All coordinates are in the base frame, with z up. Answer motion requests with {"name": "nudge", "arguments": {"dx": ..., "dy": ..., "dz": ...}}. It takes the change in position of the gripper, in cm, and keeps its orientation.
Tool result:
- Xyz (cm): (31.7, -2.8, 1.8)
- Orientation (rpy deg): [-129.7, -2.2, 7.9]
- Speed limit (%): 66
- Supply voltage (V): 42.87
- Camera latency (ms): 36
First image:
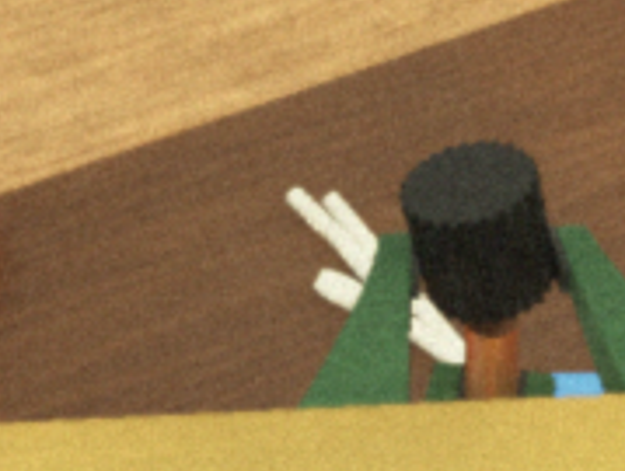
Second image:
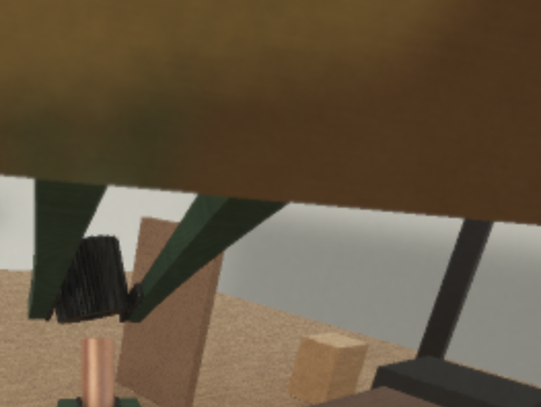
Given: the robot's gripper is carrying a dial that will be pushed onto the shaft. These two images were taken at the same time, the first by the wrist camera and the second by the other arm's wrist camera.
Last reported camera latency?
36 ms
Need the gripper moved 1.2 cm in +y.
{"name": "nudge", "arguments": {"dx": 0.0, "dy": 1.2, "dz": 0.0}}
